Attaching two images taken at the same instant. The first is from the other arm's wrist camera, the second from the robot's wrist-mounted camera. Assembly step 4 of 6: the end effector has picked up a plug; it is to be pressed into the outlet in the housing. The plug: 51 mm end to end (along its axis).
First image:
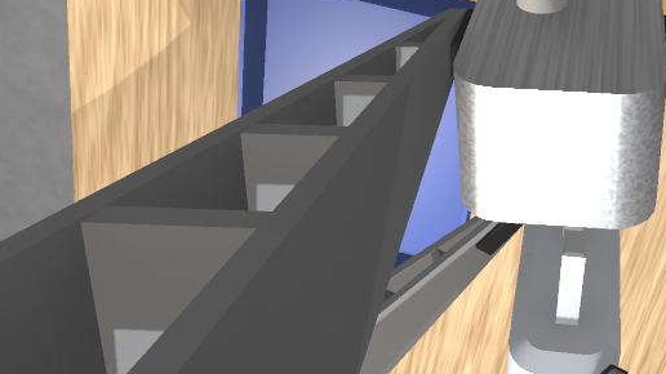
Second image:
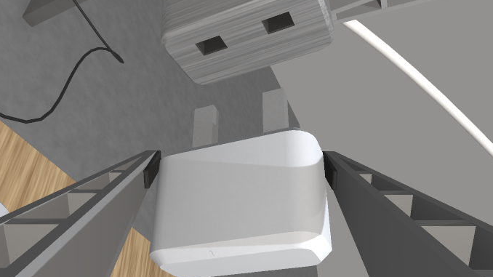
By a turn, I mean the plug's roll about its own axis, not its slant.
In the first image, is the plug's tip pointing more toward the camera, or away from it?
Toward

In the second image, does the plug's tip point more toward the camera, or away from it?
Away

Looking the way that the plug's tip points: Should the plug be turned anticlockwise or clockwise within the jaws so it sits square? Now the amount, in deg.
Clockwise, 22 degrees

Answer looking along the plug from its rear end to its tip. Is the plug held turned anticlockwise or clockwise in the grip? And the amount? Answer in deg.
Anticlockwise, 22 degrees
